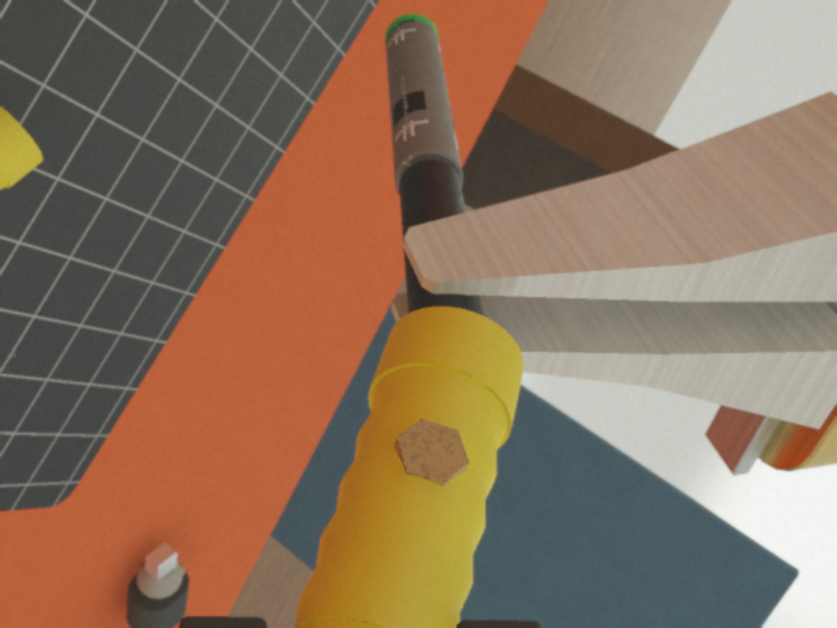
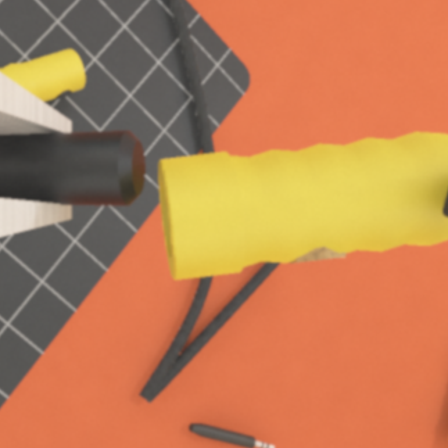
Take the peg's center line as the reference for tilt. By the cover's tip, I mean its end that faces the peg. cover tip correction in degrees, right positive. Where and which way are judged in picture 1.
-17

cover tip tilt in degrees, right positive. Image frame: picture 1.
17

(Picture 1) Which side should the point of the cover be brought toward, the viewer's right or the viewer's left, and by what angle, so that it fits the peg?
The viewer's left, 17°

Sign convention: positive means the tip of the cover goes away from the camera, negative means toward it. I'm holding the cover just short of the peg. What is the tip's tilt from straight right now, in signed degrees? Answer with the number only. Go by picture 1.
-3

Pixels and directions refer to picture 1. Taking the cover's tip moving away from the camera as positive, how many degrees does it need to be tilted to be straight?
3°

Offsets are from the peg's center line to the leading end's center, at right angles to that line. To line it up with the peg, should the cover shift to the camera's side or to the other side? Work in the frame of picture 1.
the other side

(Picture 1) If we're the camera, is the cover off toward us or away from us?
toward us

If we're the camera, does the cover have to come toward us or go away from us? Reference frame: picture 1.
away from us
